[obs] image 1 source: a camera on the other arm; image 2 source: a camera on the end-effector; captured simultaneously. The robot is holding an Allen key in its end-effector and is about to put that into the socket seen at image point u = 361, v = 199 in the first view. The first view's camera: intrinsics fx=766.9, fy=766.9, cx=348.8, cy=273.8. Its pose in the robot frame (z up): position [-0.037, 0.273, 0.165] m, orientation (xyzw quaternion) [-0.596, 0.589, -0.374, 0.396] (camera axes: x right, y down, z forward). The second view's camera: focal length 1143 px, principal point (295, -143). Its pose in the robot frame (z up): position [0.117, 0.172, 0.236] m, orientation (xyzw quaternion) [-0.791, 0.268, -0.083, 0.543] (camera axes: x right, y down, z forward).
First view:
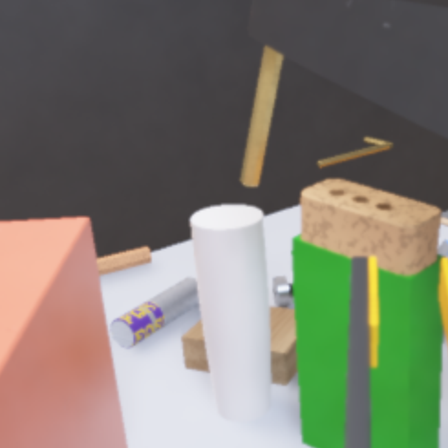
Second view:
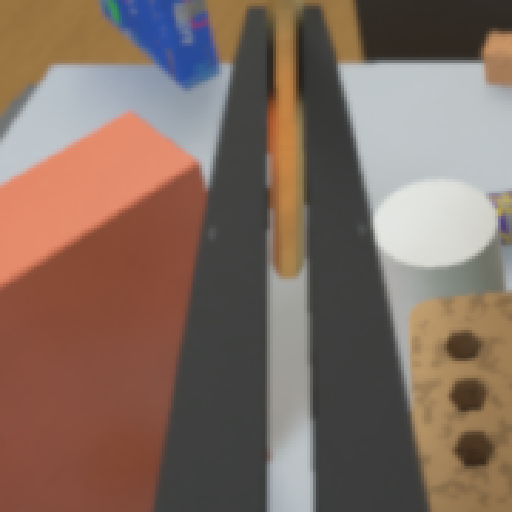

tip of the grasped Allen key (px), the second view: (288, 267)
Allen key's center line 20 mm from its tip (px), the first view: (261, 115)
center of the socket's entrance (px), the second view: (468, 395)
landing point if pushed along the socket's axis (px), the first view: (249, 206)
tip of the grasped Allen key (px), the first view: (249, 183)
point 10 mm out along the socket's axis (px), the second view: (462, 350)
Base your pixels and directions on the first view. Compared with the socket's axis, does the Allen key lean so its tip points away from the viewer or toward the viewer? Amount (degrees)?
toward, 4°
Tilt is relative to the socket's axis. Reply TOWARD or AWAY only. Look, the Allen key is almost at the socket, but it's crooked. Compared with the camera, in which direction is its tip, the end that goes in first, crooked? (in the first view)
TOWARD
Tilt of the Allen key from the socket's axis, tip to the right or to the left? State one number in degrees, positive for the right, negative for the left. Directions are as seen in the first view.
-11
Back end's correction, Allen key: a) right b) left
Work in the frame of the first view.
b
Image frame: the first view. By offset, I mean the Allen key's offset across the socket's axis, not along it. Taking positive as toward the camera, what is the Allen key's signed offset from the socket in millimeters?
+9 mm
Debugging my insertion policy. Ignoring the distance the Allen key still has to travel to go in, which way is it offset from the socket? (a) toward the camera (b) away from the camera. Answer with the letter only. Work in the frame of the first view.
a
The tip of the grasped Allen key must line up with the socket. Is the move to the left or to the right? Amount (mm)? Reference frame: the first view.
right, 33 mm
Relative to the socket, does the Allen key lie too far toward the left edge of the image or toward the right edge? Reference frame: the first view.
It lies too far toward the left edge.
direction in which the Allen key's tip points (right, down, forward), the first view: [-0.23, 0.90, 0.37]
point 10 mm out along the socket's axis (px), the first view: (362, 167)
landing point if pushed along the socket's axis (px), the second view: (295, 297)
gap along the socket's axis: 7 mm
